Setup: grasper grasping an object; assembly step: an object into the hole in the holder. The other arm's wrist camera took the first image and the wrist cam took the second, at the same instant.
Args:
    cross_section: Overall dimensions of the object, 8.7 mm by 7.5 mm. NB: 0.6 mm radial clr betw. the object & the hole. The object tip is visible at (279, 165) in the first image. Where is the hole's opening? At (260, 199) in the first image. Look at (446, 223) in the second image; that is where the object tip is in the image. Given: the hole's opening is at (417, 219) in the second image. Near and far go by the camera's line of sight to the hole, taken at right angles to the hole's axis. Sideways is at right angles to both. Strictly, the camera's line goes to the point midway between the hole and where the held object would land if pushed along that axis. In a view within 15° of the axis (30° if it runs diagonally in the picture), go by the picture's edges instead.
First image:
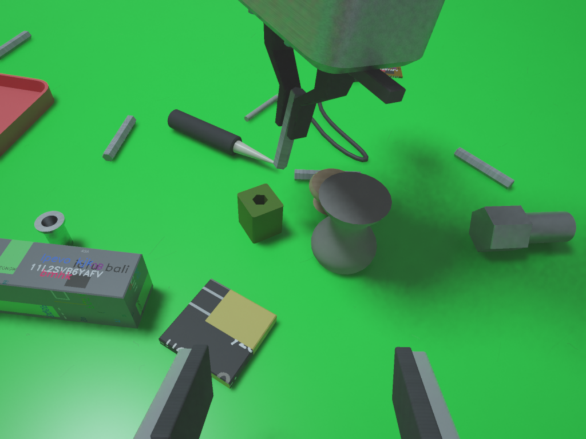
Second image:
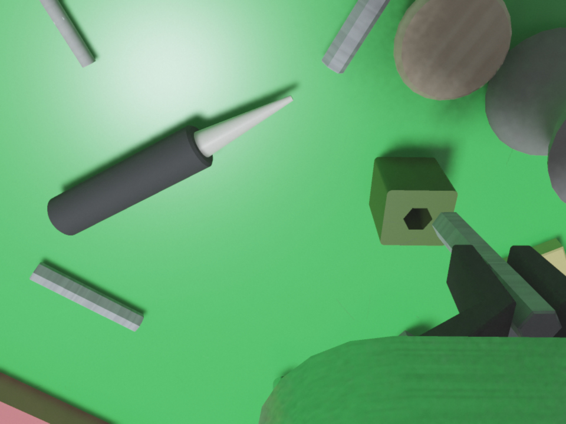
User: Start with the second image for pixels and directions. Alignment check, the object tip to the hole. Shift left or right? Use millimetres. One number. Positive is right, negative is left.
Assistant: -7.1
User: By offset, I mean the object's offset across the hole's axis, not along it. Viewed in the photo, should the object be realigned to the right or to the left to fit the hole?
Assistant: Left
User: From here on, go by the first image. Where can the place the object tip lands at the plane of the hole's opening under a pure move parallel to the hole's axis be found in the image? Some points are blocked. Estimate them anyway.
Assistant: (278, 193)
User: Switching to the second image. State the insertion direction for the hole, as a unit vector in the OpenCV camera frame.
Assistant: [0.00, -0.52, 0.85]
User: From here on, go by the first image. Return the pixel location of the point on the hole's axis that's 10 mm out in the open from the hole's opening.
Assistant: (260, 188)
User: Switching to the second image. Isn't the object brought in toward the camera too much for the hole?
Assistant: Yes
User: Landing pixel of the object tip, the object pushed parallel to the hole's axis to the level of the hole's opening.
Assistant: (425, 184)
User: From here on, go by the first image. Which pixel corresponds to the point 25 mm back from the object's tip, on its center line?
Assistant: (288, 131)
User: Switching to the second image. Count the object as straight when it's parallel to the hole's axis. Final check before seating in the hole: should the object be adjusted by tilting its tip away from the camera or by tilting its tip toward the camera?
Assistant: It should be adjusted by tilting its tip 7° toward the camera.
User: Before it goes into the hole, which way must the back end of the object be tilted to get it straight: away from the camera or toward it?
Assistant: The back end must be tilted 7° away from the camera.
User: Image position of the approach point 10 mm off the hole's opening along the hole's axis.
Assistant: (425, 235)
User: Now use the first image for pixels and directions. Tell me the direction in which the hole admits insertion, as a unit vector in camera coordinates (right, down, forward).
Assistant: [-0.06, 0.66, 0.75]
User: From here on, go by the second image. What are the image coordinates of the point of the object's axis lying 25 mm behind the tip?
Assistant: (483, 265)
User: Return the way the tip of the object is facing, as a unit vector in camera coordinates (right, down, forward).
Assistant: [-0.04, -0.37, 0.93]
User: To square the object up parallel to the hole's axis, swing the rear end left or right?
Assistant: left
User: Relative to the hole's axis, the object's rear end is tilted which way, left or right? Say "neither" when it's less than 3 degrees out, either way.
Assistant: right
